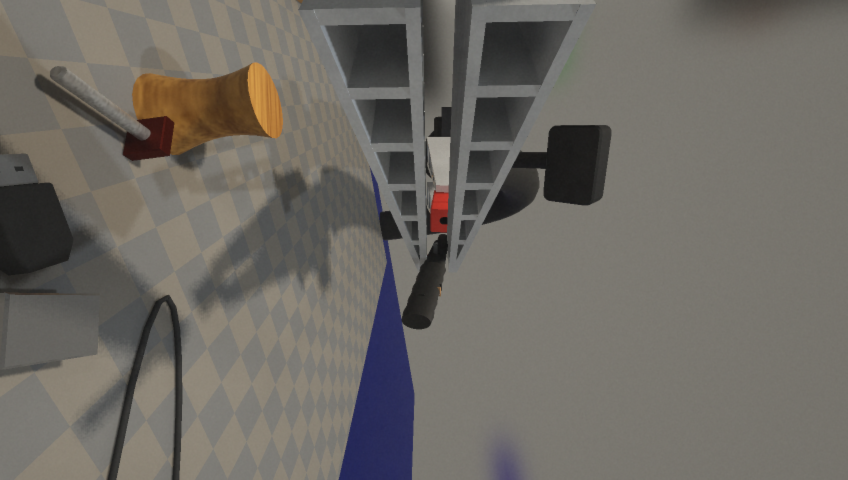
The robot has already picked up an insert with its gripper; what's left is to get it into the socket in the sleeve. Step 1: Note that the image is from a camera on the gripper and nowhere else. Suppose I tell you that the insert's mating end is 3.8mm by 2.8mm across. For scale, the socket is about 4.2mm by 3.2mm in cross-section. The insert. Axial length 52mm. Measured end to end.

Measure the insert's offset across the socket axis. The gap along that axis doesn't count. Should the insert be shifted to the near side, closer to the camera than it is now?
Yes
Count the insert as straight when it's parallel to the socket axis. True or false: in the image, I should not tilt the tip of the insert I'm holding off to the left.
False
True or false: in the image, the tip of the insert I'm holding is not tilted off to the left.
True
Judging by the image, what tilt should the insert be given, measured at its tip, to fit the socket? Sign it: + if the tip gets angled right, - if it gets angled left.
-6°
